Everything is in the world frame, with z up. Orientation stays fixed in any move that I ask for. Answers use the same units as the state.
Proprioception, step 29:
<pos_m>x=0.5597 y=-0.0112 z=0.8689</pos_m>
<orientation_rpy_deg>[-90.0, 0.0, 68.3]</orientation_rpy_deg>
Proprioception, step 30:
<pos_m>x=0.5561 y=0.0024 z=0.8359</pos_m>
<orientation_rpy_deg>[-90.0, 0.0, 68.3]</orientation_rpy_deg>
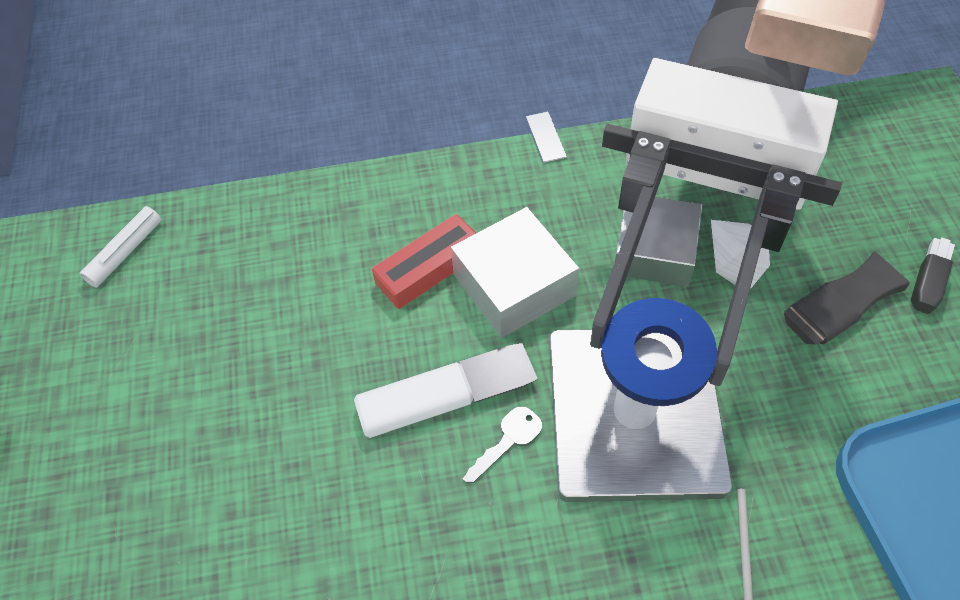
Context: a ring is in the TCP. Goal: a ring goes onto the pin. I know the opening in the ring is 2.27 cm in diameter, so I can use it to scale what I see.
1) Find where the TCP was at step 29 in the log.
x=0.5597 y=-0.0112 z=0.8689
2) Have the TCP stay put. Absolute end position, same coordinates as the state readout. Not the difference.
x=0.5561 y=0.0024 z=0.8359
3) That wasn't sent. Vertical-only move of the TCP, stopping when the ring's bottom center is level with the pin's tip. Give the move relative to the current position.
x=0.0000 y=0.0000 z=-0.0034
